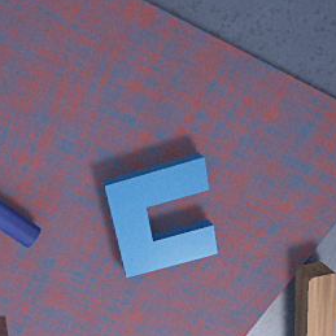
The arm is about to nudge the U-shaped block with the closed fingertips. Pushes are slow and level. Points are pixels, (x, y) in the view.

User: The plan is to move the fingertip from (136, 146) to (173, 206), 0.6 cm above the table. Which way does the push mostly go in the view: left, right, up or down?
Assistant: down

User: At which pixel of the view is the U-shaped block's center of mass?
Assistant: (155, 219)

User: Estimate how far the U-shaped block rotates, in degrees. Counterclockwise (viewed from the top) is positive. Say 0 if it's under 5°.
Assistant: -23
